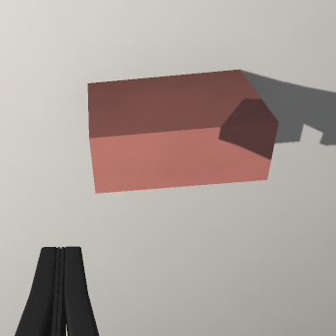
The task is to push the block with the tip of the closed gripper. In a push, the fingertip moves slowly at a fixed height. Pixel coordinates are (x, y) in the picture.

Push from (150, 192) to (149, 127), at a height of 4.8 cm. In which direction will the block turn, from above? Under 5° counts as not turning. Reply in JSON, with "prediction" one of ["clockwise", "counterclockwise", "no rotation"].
{"prediction": "clockwise"}
